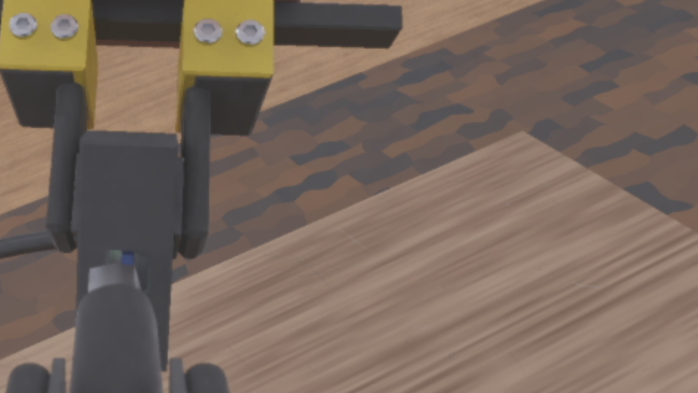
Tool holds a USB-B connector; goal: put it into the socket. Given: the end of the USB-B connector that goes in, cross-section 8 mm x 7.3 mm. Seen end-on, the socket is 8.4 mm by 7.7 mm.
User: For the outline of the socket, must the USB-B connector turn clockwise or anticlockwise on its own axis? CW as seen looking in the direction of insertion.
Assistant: clockwise
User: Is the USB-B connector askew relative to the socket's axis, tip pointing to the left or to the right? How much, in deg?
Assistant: left, 4°
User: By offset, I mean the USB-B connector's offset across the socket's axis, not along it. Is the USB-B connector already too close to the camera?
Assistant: Yes
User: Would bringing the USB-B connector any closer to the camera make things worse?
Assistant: Yes
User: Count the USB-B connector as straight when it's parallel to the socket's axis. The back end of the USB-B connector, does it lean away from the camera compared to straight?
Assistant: Yes
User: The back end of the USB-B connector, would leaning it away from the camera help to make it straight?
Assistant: No
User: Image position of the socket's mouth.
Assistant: (126, 273)
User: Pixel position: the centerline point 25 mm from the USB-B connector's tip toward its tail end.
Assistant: (117, 368)
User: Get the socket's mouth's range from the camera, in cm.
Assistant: 14.0 cm
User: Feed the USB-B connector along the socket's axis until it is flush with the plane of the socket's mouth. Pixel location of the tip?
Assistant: (120, 264)
